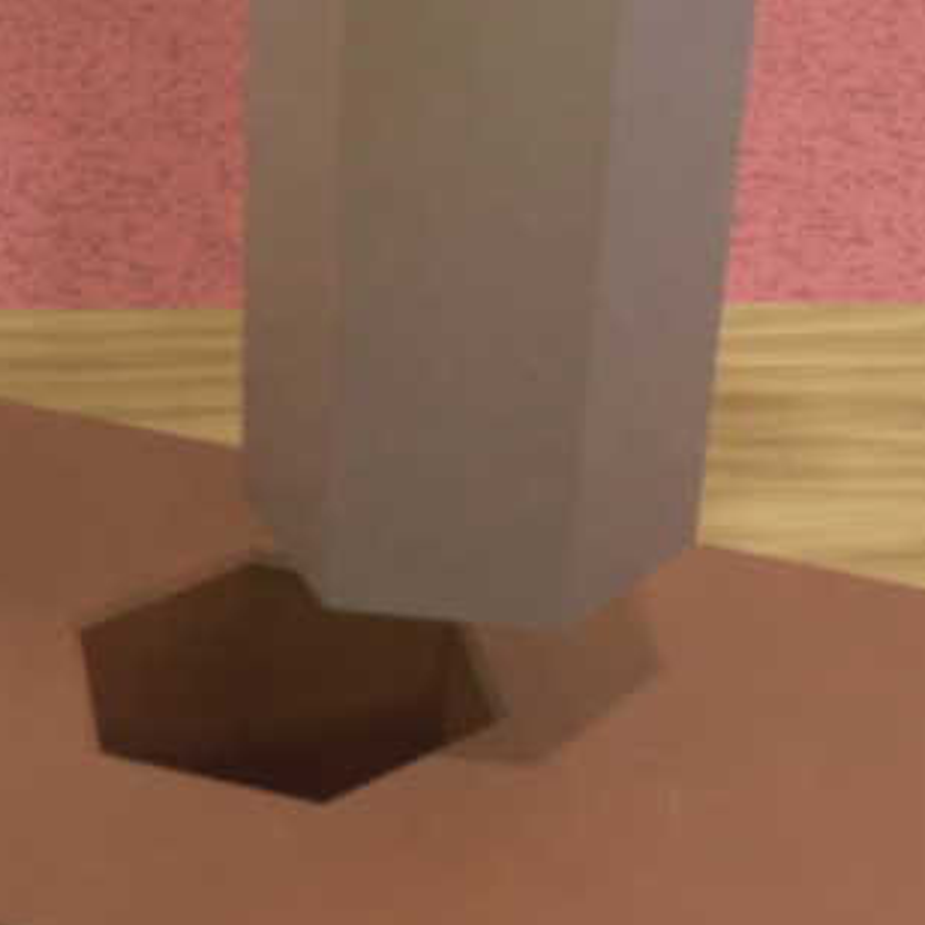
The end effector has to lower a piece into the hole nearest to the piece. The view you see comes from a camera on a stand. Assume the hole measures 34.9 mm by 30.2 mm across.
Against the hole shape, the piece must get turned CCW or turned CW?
CW
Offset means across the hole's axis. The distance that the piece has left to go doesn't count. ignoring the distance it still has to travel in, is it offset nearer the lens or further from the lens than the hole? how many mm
nearer the lens, 2.4 mm
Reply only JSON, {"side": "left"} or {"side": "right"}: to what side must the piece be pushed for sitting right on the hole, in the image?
{"side": "left"}
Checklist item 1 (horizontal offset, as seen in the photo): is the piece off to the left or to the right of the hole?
Right
